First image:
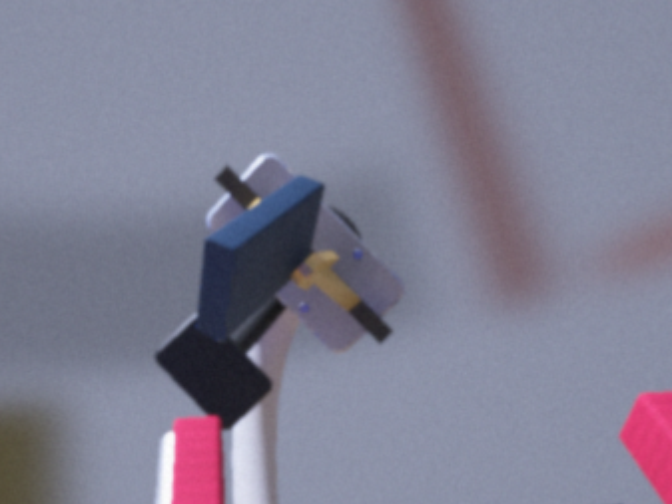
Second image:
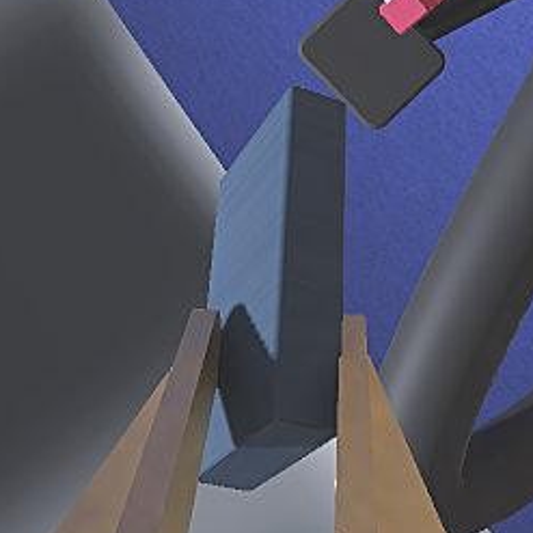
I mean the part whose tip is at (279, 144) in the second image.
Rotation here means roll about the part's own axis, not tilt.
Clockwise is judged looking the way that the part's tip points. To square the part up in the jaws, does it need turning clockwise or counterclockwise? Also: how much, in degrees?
26 degrees counterclockwise

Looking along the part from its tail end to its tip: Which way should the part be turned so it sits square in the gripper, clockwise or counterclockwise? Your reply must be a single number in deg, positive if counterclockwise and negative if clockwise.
26

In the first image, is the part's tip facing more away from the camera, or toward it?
toward

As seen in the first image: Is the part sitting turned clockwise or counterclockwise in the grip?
counterclockwise

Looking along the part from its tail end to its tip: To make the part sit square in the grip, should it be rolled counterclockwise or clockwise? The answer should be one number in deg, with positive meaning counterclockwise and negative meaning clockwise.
26
